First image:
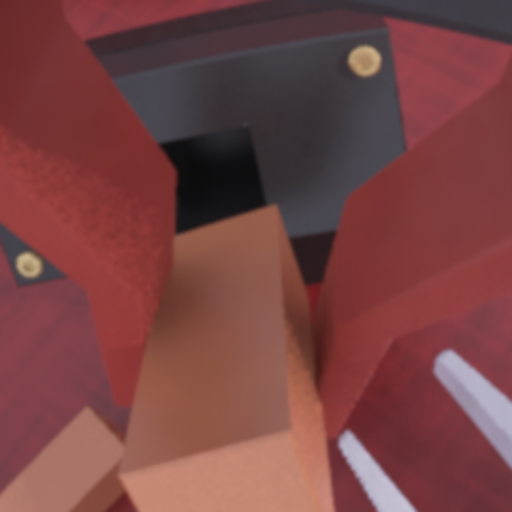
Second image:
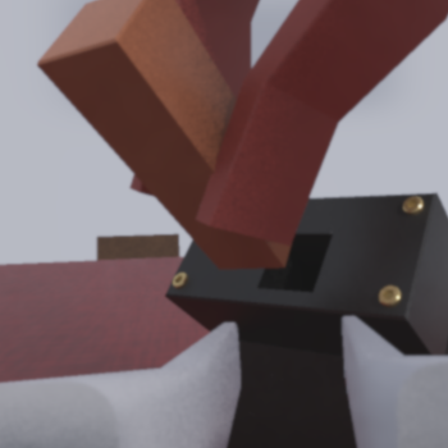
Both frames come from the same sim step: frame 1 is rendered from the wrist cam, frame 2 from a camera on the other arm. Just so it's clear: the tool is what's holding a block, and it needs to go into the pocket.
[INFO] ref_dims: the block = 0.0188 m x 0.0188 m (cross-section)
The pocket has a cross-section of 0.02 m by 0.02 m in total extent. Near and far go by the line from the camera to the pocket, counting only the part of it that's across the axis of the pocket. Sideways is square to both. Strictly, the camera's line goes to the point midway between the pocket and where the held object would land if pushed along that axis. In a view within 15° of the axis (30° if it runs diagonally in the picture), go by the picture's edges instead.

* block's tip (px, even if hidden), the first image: (241, 267)
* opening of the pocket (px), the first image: (209, 181)
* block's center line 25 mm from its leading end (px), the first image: (238, 337)
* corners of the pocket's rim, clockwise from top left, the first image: (148, 145), (249, 125), (269, 218), (173, 235)
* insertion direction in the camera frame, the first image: [0.08, -0.64, 0.77]
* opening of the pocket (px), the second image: (294, 260)
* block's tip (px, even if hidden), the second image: (261, 238)
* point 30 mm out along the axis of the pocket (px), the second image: (242, 200)
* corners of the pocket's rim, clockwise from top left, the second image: (278, 233), (333, 233), (313, 292), (256, 288)
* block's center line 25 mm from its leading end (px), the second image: (213, 173)
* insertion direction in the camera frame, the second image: [0.46, 0.60, 0.65]
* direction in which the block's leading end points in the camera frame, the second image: [0.40, 0.62, 0.67]
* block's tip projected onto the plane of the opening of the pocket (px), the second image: (304, 285)
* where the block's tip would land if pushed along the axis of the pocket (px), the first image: (249, 213)

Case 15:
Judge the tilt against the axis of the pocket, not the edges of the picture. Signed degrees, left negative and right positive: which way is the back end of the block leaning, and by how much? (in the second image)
+4°

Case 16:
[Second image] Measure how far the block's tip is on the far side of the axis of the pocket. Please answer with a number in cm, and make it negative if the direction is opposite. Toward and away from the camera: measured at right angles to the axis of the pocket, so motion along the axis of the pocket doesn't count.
-0.99

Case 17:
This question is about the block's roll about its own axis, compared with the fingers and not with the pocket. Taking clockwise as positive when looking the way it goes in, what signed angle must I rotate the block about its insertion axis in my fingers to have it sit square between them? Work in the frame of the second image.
27°

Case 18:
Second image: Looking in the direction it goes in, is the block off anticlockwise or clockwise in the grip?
anticlockwise

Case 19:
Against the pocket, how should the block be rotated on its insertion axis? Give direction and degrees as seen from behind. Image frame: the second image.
Clockwise 7°

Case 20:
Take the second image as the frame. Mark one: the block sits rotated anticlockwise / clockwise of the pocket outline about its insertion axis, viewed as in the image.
anticlockwise

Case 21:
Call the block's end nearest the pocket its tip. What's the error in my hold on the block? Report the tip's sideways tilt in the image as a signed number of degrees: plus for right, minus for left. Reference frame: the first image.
-3°

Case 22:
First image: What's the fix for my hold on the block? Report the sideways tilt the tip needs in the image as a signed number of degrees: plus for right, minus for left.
3°
